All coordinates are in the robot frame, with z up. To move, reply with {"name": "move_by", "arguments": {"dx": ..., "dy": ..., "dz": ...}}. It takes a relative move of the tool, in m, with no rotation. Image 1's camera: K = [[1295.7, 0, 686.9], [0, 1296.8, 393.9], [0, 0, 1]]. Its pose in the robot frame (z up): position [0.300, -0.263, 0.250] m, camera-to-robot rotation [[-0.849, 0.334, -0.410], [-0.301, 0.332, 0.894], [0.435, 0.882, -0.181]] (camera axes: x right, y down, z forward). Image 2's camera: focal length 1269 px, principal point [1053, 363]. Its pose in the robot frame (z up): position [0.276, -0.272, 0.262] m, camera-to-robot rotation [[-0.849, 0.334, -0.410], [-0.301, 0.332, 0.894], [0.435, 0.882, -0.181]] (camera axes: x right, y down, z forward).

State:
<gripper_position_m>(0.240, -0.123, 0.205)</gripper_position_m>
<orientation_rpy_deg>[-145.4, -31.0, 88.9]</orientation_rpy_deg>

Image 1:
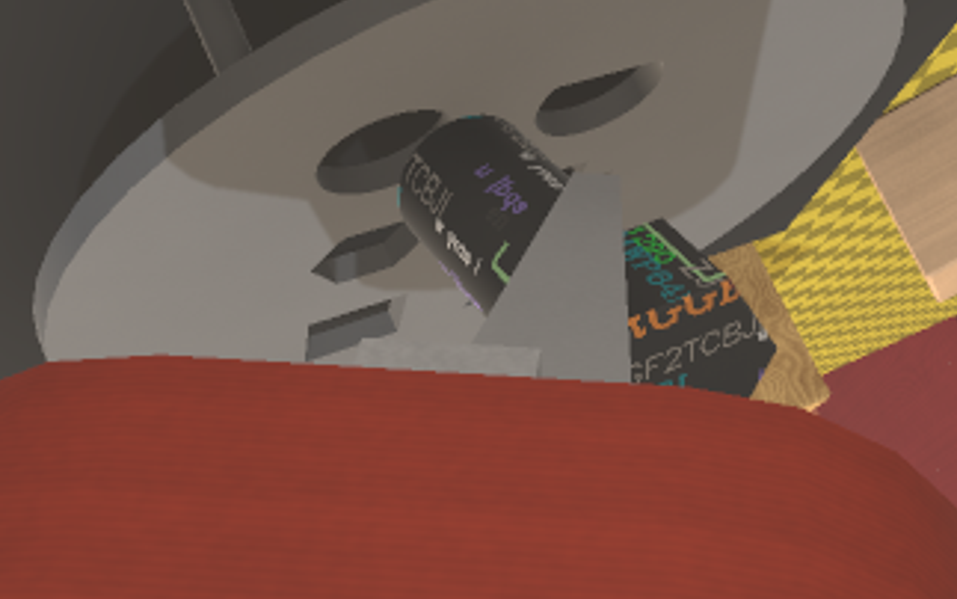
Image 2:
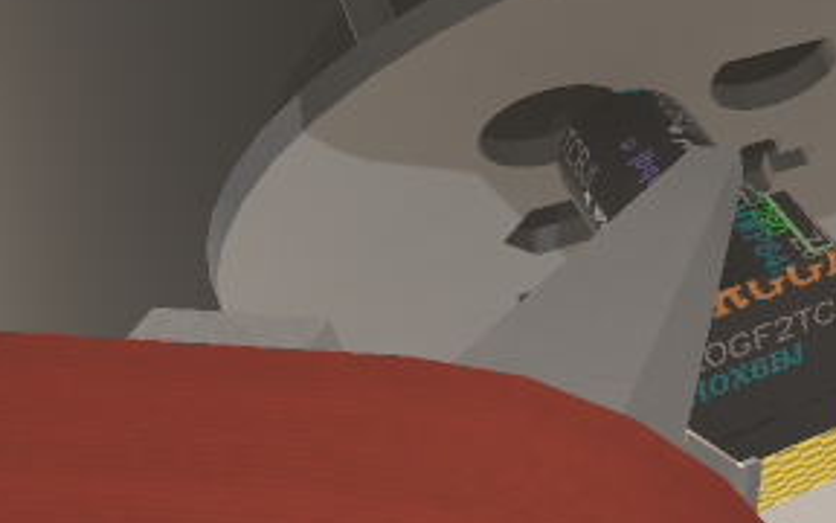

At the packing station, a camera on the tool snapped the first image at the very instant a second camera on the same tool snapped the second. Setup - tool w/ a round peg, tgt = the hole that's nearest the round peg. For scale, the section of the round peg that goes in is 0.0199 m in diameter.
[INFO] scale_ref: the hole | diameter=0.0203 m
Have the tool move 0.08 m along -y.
{"name": "move_by", "arguments": {"dx": 0.000, "dy": -0.080, "dz": 0.000}}
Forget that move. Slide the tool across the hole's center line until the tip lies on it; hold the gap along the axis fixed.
{"name": "move_by", "arguments": {"dx": 0.008, "dy": 0.001, "dz": 0.000}}
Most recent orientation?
[-145.4, -31.0, 88.9]
